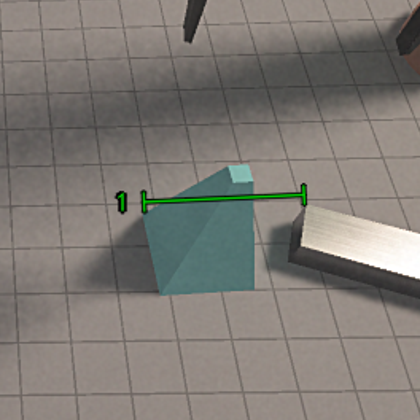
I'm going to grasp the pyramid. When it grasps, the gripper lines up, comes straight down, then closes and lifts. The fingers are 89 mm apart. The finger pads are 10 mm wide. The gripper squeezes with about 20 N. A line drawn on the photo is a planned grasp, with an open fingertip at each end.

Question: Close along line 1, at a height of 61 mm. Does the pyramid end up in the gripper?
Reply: Yes
